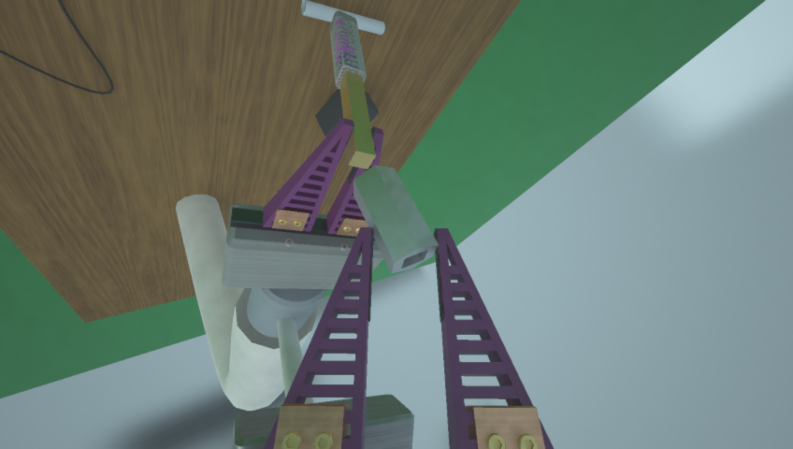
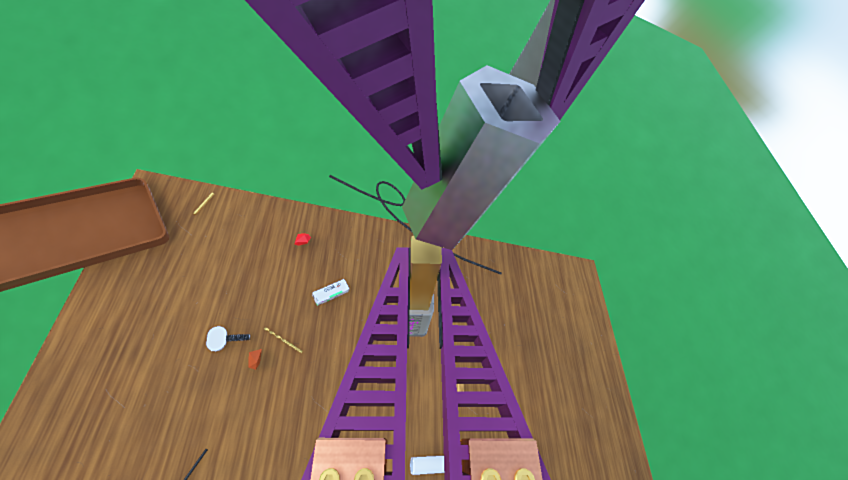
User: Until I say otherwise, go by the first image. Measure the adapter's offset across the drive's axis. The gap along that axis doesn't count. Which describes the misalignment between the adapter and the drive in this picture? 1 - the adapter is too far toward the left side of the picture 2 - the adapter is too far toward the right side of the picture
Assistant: 2

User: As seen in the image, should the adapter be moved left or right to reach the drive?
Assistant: Left

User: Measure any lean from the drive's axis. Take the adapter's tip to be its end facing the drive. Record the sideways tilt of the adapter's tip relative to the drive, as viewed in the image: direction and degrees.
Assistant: Left, 16.2°

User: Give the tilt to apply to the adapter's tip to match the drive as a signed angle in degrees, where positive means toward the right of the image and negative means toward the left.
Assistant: +16.2°

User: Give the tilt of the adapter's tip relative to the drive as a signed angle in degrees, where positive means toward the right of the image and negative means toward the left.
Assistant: -16.2°

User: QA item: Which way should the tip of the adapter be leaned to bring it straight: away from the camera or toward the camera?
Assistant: The tip should be leaned 3.2° away from the camera.

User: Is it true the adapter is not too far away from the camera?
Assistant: Yes

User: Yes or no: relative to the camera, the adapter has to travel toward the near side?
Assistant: No

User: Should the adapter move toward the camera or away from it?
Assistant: away

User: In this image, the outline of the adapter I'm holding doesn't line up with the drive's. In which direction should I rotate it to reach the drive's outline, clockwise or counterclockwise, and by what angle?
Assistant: Clockwise, 21.3°.
